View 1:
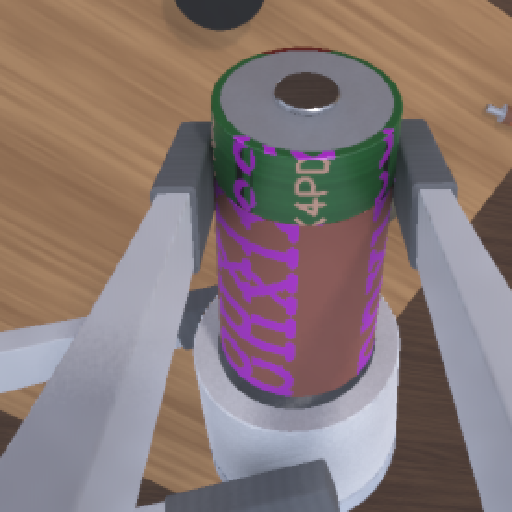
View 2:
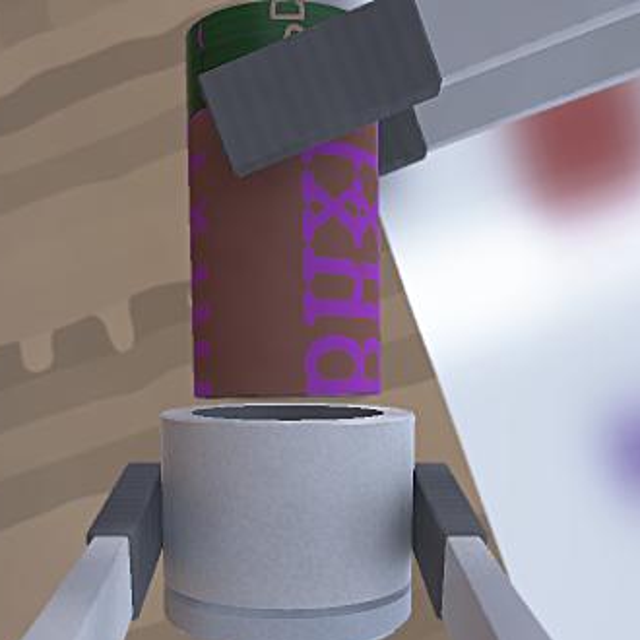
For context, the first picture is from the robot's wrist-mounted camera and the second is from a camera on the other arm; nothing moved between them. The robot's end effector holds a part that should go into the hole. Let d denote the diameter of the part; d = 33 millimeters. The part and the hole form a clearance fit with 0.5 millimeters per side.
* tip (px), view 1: [297, 330]
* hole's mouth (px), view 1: [296, 338]
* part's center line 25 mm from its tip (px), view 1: [301, 246]
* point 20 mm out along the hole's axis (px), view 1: [292, 275]
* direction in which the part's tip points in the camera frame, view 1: [-0.04, 0.82, 0.58]
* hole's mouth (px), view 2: [287, 411]
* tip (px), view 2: [287, 397]
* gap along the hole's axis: 2.5 mm
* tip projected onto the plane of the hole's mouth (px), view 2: [287, 411]
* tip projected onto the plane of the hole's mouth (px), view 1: [298, 337]
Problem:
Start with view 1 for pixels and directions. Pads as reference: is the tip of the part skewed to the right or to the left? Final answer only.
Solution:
left
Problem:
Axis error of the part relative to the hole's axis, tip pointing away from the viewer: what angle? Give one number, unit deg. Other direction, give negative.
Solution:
-1
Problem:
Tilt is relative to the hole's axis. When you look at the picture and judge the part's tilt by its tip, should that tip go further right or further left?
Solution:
The tip should go further right.
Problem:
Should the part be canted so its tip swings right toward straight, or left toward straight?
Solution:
Right
